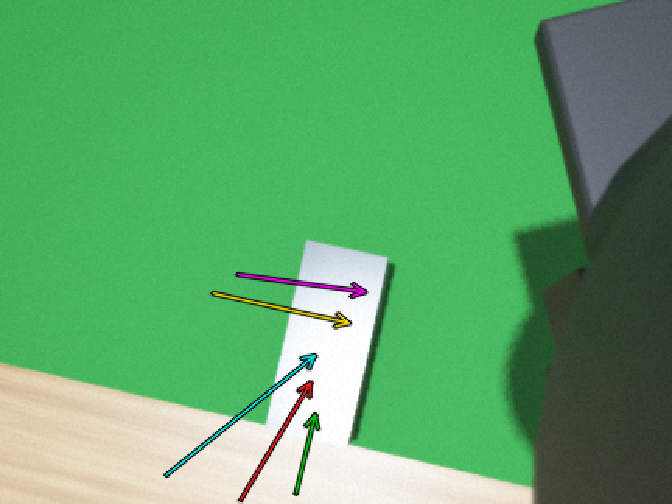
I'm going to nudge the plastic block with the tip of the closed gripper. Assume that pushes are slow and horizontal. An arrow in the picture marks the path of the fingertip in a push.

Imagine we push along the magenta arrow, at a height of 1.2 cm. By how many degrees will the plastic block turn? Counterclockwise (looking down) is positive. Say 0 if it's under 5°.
-47

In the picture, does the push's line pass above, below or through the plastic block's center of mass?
Above it

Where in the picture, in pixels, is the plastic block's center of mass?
[330, 344]

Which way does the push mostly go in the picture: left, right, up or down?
right

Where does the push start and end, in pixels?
From [237, 274] to [364, 291]
